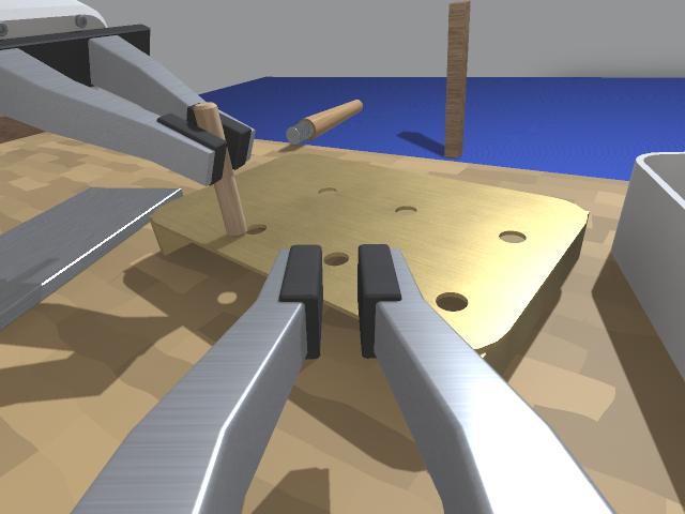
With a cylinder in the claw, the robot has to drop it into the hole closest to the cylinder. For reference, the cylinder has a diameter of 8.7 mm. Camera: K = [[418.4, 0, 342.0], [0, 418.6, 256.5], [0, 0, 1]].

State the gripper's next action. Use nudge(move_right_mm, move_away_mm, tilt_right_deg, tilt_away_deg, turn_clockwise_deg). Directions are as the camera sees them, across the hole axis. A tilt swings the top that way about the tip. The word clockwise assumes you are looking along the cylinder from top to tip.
nudge(8.0, 1.2, 0, 0, 0)
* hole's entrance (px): (255, 229)
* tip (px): (237, 233)
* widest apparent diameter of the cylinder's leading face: 15 px
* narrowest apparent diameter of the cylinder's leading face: 6 px
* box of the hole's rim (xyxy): [244, 224, 266, 234]
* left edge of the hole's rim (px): (244, 231)
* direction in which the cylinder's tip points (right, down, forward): [0.10, 0.85, 0.52]

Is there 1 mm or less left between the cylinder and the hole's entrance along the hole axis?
yes
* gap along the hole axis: 0.3 mm
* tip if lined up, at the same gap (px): (255, 228)
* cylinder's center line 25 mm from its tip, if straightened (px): (223, 179)
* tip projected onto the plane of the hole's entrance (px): (237, 234)
